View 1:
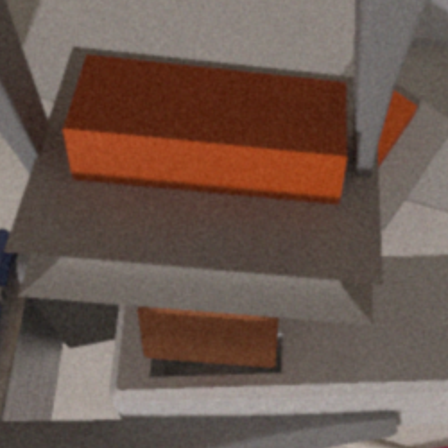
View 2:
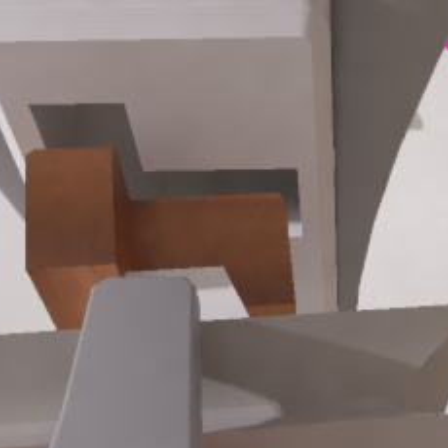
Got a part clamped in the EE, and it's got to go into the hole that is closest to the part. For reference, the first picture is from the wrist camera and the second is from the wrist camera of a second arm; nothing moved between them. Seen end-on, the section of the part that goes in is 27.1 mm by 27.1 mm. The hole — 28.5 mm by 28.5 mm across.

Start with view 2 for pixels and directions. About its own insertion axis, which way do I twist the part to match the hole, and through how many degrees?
Counterclockwise, through 3 degrees.
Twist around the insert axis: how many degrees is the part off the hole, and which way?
3°, clockwise
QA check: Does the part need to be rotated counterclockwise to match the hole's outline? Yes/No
Yes
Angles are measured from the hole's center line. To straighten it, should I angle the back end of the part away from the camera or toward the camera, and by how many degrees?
Toward the camera, 6 degrees
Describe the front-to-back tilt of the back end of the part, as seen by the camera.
Leaning away from the camera
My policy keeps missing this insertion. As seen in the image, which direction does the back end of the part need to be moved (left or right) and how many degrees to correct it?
Left, 7 degrees
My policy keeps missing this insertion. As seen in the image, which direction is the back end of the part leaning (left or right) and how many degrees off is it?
Right, 7 degrees
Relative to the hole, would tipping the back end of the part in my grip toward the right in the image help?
No
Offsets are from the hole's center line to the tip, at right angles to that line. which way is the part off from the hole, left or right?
left
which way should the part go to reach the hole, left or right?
right
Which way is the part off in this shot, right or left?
It's off to the left.
